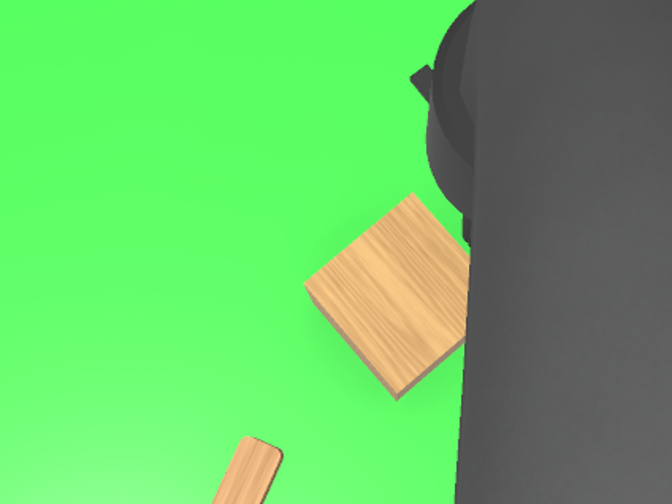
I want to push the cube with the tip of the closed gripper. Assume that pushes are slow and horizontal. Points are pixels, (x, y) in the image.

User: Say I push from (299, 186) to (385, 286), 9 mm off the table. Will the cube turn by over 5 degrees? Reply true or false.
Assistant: false
